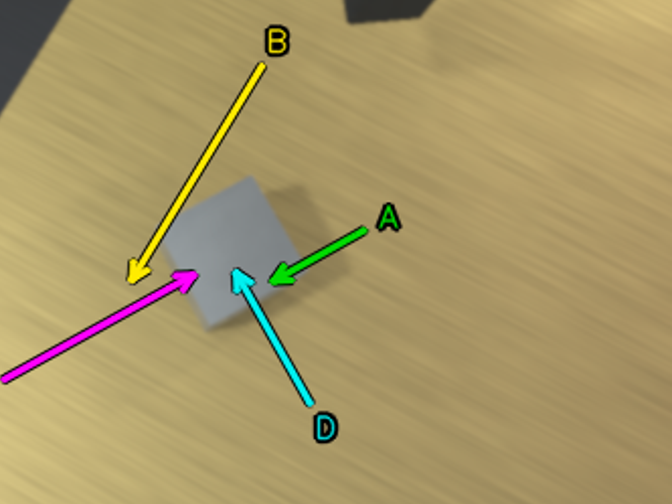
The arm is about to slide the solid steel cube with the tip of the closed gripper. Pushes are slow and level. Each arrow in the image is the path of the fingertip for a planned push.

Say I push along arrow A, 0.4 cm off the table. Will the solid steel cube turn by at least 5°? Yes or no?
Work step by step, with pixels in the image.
The push goes from [363, 230] to [273, 281].
In the image, it goes mostly left.
The center of mass is at [227, 256]. Projected to the push's height, it's at [225, 261].
The push's line passes below the center of mass.
Pushing left, below the center of mass, turns it clockwise.
Answer: Yes
